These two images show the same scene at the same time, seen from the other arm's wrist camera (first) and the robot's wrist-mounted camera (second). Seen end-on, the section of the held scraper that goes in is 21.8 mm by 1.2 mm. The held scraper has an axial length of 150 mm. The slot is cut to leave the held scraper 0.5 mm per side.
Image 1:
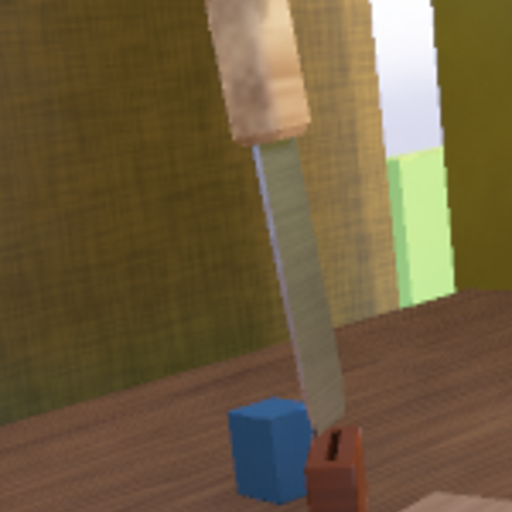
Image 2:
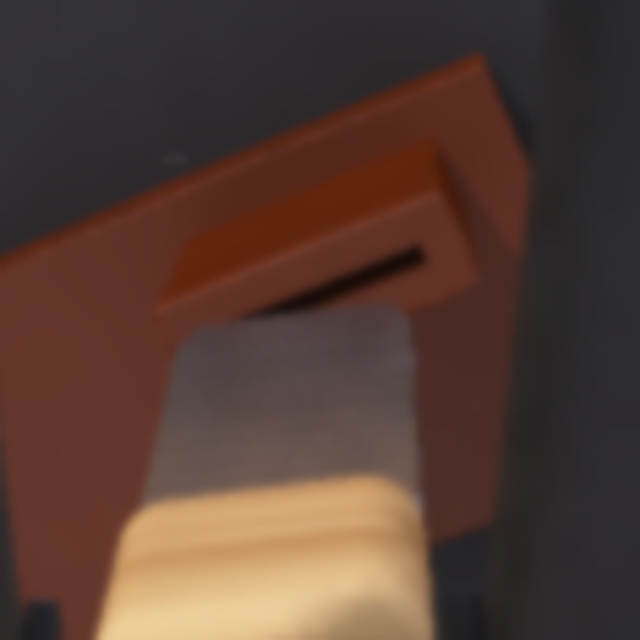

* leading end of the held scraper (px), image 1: (330, 424)
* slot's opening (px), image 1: (333, 445)
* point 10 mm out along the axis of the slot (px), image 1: (328, 400)
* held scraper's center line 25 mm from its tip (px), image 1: (308, 311)
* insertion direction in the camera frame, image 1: [0.13, 0.96, 0.23]
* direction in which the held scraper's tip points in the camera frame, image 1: [0.21, 0.96, 0.19]
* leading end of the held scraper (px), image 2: (295, 316)
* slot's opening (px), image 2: (316, 297)
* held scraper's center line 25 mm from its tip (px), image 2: (288, 397)
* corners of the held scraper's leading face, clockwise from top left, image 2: (203, 325), (387, 301), (388, 307), (204, 331)
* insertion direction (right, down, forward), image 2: [0.01, -0.43, 0.90]
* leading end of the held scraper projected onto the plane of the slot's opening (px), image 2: (297, 308)
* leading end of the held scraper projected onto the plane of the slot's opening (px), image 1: (332, 442)
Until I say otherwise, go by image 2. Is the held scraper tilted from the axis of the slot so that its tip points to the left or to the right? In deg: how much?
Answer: 0°
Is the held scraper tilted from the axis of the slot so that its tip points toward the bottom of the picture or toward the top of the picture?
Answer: up
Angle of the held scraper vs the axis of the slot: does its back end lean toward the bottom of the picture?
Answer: yes
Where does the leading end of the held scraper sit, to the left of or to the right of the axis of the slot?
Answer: left
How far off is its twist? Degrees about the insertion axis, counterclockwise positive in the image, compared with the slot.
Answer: -15
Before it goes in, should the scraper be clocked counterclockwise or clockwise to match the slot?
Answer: counterclockwise
